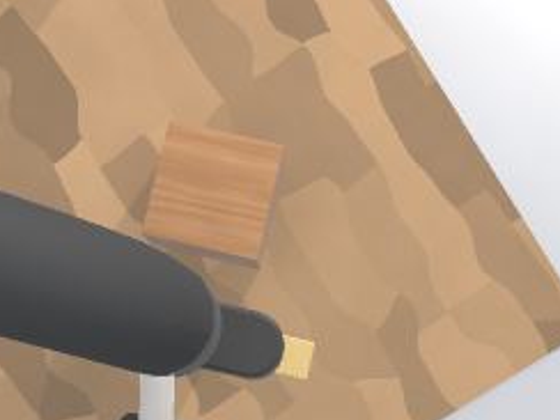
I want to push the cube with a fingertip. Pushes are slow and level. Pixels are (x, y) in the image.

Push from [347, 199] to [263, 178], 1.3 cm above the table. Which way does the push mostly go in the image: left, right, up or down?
left

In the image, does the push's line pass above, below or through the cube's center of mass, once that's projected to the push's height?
Above it

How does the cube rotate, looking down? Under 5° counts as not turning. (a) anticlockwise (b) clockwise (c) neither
a
